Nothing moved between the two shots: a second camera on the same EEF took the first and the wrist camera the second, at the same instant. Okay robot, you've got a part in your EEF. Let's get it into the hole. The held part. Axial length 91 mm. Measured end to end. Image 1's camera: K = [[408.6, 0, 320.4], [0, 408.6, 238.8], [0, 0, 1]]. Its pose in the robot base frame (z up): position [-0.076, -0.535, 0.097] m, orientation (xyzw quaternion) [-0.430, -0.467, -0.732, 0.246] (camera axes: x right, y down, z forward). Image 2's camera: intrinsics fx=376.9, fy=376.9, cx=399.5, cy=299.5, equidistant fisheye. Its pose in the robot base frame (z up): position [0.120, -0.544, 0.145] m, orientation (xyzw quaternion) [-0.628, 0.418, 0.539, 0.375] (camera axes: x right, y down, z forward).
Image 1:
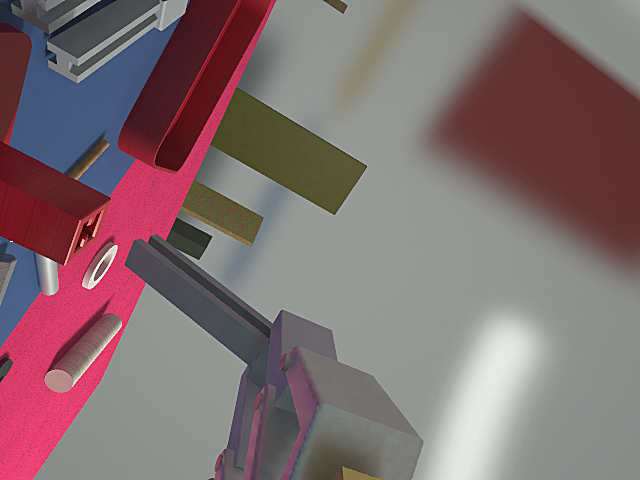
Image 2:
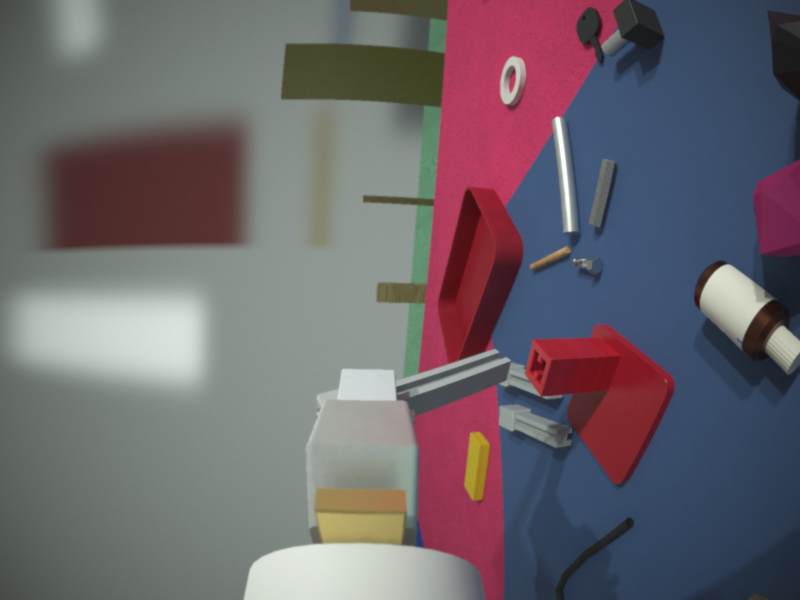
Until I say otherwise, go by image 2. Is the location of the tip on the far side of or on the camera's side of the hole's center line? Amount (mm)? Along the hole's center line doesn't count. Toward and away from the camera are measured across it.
Far side, 4 mm

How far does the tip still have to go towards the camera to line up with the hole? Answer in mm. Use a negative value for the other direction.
4

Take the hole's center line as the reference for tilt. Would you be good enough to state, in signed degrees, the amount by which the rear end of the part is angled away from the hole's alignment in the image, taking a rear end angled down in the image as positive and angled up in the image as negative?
+15°

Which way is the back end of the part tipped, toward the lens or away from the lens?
Toward the lens

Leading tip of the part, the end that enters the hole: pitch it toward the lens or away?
Toward the lens
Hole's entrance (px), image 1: [89, 231]
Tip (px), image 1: [140, 249]
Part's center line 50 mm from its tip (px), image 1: [237, 325]
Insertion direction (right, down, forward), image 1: [-0.86, -0.47, -0.19]
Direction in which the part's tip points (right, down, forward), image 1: [-0.80, -0.56, 0.19]
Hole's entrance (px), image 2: [536, 367]
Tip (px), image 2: [500, 364]
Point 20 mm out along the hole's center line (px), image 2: [501, 369]
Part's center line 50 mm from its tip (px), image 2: [415, 395]
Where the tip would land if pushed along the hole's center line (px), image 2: [533, 363]
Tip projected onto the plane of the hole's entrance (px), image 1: [95, 226]
